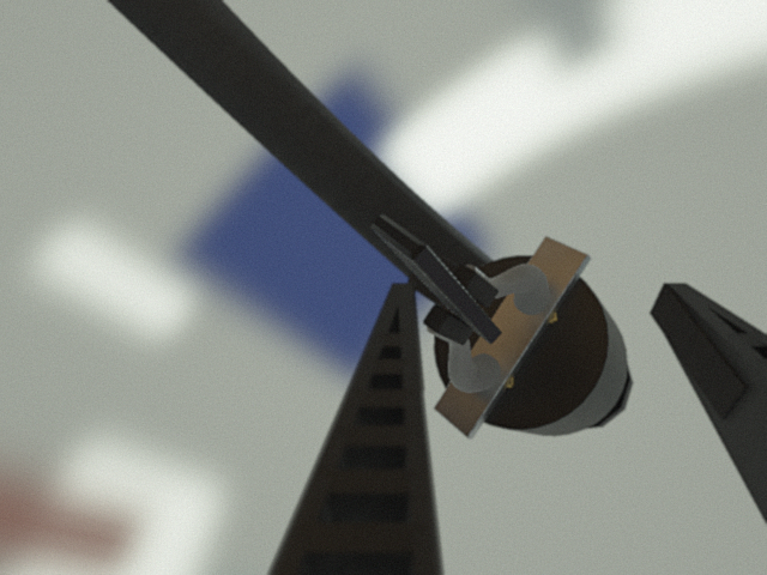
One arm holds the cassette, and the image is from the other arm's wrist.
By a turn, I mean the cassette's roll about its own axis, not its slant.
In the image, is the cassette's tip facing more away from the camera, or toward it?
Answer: toward
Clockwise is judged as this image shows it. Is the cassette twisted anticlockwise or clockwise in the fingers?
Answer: clockwise
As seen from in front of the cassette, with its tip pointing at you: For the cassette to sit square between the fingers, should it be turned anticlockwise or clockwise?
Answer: anticlockwise
